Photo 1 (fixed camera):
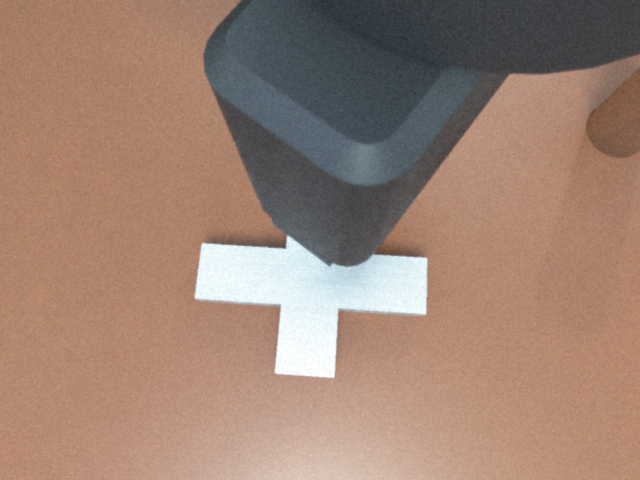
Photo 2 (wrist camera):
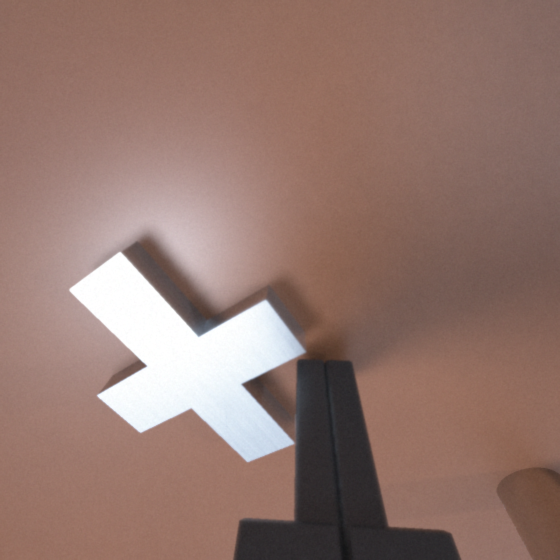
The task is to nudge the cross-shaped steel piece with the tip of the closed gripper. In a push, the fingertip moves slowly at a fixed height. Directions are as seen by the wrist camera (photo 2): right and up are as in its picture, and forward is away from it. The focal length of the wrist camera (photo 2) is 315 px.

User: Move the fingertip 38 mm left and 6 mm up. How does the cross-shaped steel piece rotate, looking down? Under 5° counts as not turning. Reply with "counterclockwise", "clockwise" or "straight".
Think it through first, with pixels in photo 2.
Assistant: The push goes from (323, 372) to (217, 356).
In photo 2, it goes mostly left.
The center of mass is at (199, 364).
The push's line passes above the center of mass.
Pushing left, above the center of mass, turns it counterclockwise.
Answer: counterclockwise
